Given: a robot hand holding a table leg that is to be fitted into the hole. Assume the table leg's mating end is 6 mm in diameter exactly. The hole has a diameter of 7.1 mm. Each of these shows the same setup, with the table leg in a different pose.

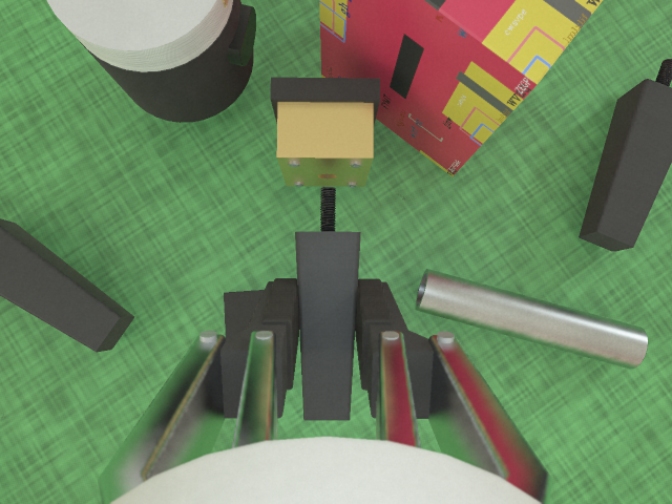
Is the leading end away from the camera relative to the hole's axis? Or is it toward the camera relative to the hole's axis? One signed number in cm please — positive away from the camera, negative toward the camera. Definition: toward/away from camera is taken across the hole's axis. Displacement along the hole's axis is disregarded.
0.01
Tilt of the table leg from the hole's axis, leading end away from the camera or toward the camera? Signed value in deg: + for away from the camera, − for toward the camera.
-1
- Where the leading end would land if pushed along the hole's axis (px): (328, 176)
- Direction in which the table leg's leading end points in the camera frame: [0.00, -0.99, 0.10]

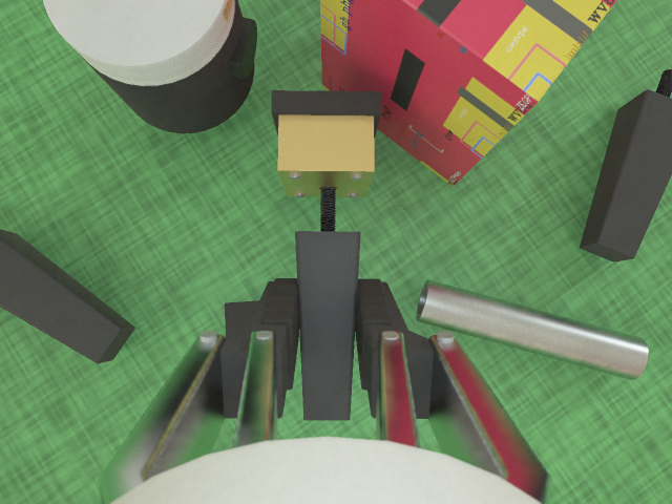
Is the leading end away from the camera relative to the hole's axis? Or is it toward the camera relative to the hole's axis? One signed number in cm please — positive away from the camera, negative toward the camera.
0.00
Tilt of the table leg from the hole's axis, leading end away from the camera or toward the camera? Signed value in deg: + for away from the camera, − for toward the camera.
0
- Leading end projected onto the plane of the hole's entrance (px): (328, 188)
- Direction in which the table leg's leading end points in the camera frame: [0.00, -0.99, 0.11]

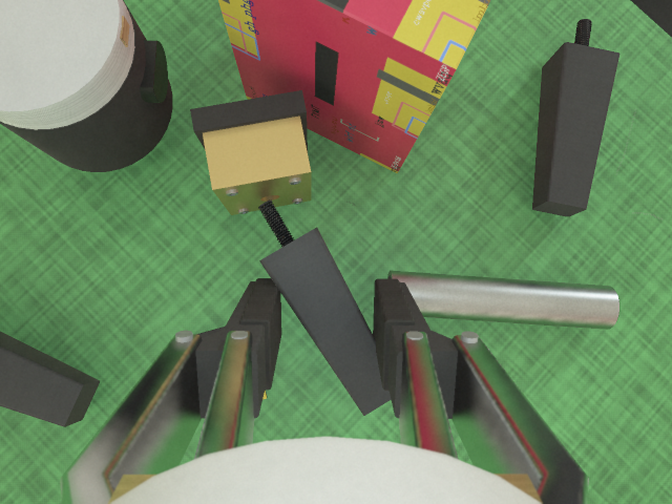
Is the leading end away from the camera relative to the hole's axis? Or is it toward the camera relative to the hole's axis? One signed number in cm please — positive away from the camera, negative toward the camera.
0.25
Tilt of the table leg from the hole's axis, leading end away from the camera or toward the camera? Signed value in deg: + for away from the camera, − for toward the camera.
-4
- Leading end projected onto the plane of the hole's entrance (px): (264, 200)
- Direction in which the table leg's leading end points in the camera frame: [-0.51, -0.86, 0.02]

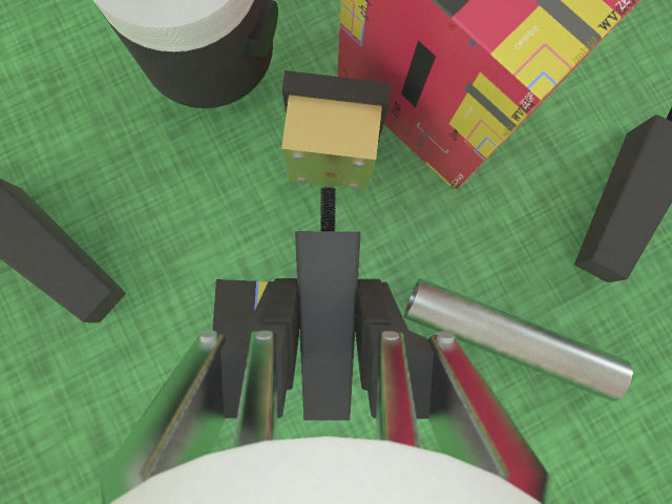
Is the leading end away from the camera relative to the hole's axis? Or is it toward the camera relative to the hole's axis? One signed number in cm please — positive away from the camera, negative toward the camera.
-0.15
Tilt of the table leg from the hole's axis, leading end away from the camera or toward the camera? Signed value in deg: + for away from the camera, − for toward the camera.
-1
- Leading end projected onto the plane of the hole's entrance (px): (330, 173)
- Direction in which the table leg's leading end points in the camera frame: [0.00, -0.99, 0.11]

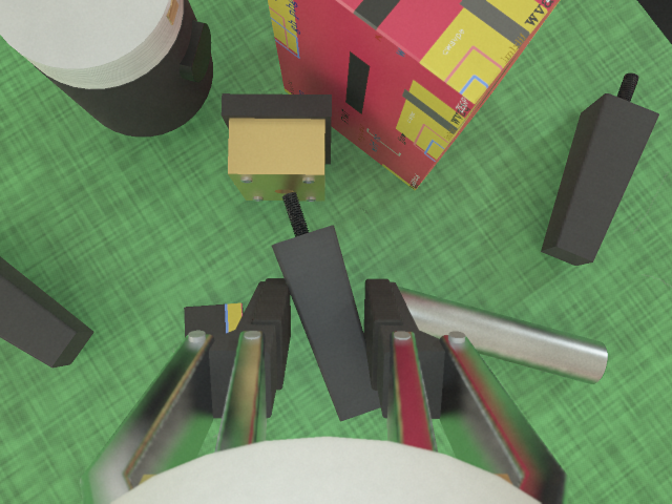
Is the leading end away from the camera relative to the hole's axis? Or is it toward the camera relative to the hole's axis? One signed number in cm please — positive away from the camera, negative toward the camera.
0.09
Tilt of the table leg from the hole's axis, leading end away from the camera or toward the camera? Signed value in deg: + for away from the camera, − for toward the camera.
2
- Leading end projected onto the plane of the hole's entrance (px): (289, 192)
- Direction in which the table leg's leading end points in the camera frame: [-0.32, -0.94, 0.12]

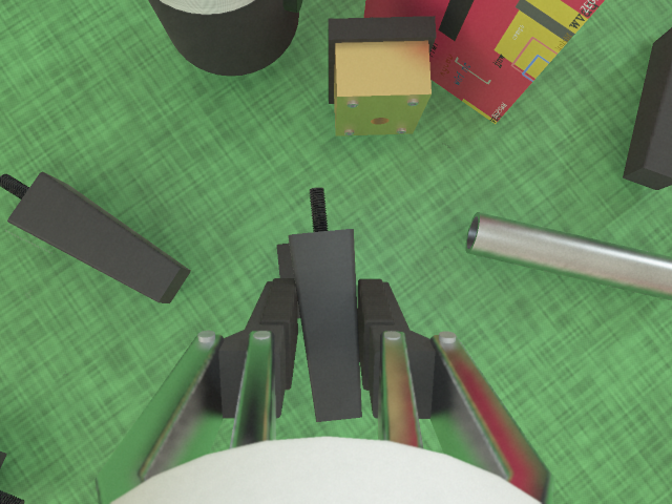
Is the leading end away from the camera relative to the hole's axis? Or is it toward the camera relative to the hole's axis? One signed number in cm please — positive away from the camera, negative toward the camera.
-0.12
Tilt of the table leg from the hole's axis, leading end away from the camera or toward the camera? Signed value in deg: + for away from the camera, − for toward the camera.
0
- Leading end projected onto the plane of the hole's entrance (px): (314, 123)
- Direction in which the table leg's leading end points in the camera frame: [-0.10, -0.99, 0.12]

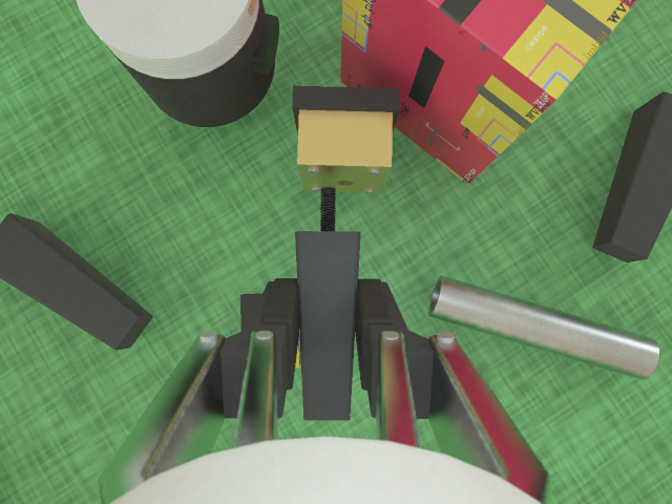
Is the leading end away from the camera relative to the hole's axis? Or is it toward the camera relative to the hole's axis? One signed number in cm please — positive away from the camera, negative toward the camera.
-0.31
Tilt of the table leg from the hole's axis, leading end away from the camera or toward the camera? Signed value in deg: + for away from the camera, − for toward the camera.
0
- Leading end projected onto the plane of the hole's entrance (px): (328, 180)
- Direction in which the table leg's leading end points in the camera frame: [0.00, -0.99, 0.11]
